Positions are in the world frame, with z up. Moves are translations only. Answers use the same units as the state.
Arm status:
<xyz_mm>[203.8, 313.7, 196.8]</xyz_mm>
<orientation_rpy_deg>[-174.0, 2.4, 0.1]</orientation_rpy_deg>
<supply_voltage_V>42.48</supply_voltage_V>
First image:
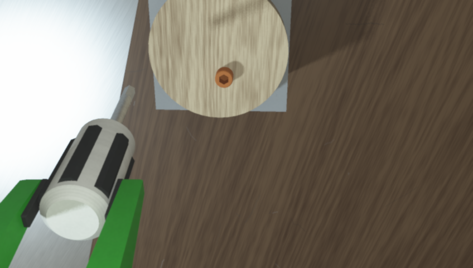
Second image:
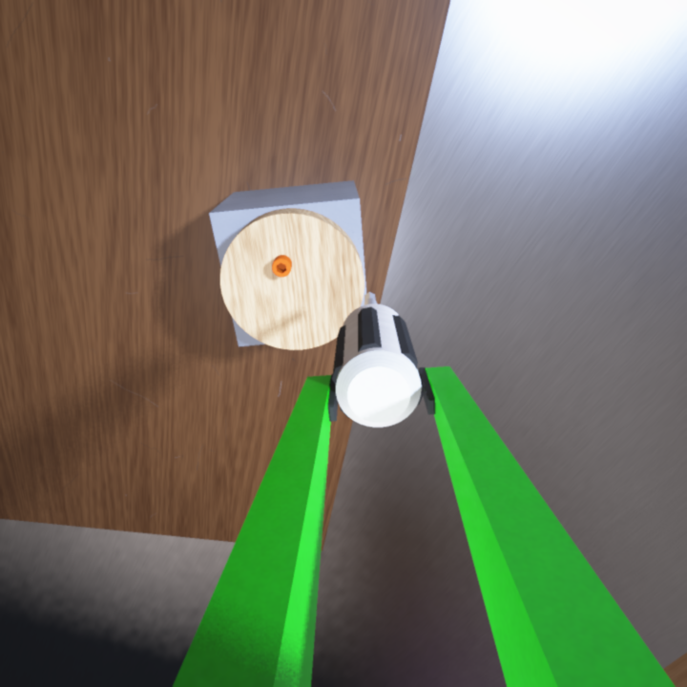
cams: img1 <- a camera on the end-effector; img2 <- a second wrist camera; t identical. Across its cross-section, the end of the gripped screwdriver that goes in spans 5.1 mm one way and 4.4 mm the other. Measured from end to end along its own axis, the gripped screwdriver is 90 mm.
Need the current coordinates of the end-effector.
[203.8, 313.7, 196.8]
